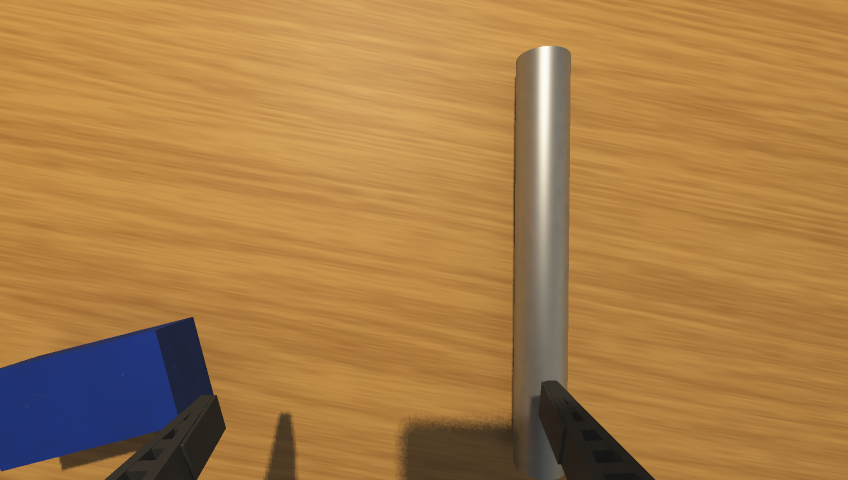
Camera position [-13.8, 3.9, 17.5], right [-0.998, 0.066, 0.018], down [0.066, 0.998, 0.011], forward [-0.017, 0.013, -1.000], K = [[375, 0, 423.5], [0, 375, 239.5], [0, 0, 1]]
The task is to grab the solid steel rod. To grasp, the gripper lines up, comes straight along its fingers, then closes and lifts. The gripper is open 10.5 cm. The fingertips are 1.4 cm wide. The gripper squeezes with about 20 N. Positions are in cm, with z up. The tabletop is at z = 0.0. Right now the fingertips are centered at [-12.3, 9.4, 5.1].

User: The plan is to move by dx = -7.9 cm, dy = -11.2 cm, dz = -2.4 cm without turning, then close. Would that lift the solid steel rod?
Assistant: No.

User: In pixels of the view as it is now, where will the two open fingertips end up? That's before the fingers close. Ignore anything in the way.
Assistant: [434, 84] and [698, 77]

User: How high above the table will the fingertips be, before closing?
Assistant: 2.7 cm

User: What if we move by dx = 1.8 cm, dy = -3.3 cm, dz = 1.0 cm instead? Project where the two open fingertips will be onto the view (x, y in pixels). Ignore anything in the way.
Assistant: [136, 323] and [485, 310]

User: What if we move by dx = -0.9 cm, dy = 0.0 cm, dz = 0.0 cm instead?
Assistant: [250, 409] and [567, 396]

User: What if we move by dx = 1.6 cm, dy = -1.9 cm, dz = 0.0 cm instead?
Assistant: [167, 357] and [486, 344]

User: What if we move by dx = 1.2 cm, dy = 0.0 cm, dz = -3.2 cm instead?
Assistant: [232, 377] and [486, 367]

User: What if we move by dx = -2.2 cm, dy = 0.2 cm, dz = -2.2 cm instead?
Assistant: [308, 384] and [576, 373]

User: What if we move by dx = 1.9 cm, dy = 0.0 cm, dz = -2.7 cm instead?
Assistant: [208, 383] and [470, 372]
